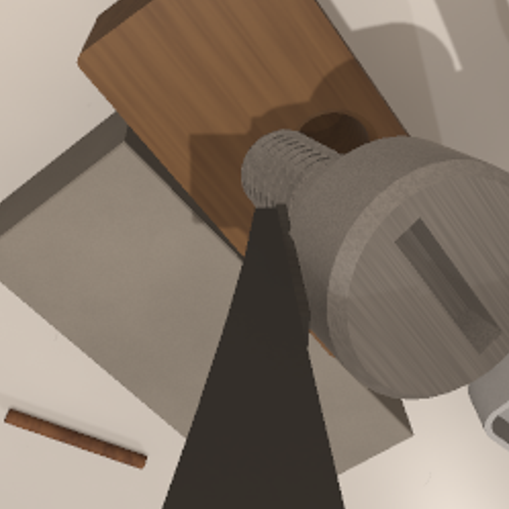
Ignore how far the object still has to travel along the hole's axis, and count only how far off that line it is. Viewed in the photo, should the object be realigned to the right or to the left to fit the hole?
Right
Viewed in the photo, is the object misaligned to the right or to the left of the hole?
Left
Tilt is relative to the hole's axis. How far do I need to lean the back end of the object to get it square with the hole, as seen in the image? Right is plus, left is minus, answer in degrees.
-20°
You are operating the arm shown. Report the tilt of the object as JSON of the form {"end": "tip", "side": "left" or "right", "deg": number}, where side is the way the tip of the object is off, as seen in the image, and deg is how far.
{"end": "tip", "side": "left", "deg": 20}
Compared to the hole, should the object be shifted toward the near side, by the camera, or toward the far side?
Toward the far side, 11.0 mm.
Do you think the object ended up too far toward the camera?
Yes
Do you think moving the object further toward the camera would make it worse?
Yes
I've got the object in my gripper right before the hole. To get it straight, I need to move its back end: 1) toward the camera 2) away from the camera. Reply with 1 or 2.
2
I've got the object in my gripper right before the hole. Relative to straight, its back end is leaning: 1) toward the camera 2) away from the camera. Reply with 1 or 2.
1
